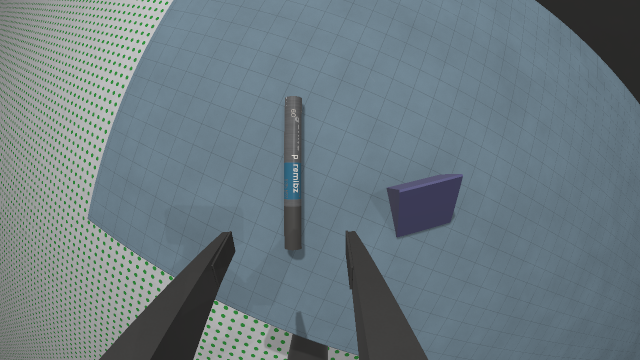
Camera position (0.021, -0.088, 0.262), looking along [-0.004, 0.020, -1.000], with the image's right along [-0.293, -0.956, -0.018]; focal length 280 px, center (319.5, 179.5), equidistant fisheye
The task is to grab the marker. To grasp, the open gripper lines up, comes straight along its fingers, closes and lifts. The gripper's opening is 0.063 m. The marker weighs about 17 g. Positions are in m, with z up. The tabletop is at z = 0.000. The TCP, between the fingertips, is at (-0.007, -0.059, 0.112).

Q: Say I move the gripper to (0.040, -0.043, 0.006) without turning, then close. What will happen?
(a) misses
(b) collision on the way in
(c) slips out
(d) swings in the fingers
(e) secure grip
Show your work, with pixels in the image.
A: Open fingertips: (239, 172) and (305, 170)
Their height above the table: 0.006 m
Way in: clear.
The fingers overlap it by 0.013 m from their tips.
Width at the pads: 0.015 m
Once gripped, the pads press on it head-on.
Weight: about 17 g
Center of mass: (292, 173)
The pads can hold that.
Answer: e
